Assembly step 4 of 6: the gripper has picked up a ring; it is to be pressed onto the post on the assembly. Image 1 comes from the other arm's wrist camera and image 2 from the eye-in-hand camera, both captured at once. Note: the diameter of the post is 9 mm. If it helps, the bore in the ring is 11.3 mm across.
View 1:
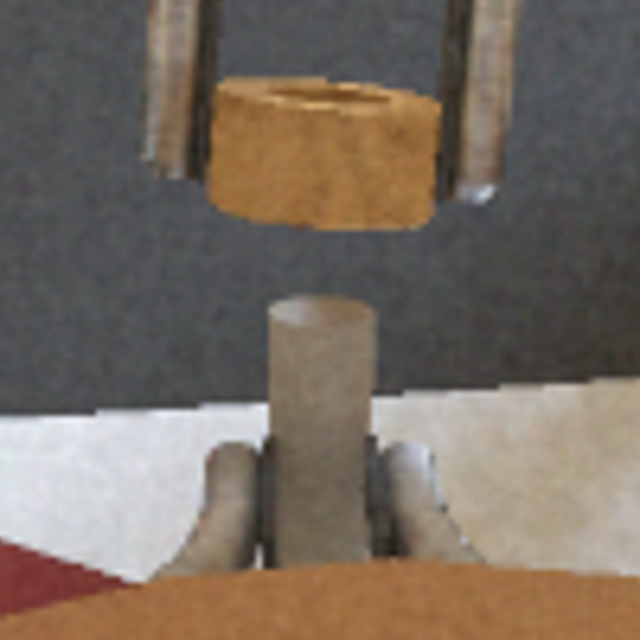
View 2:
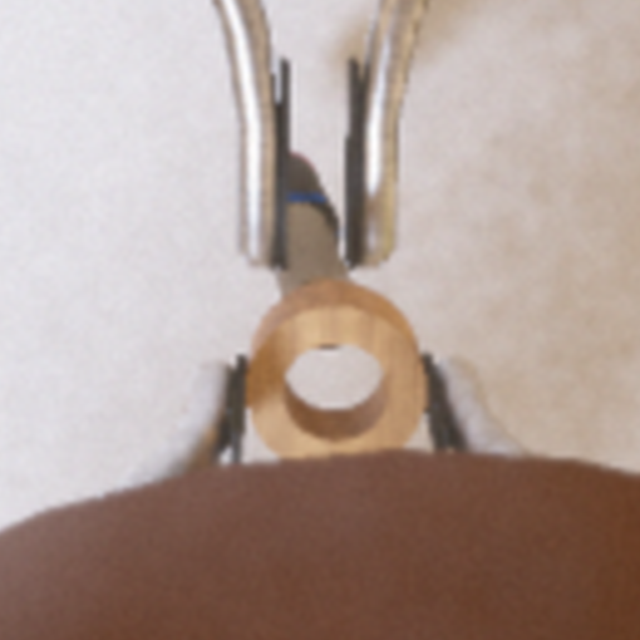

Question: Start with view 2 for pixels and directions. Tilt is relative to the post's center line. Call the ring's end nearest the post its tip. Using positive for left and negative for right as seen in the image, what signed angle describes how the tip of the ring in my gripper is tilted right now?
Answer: -5°
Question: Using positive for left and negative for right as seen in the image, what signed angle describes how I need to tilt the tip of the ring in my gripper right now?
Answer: 5°
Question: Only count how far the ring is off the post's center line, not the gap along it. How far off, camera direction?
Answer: 3.5 mm too far from the camera.
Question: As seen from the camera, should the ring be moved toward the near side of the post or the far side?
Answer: near
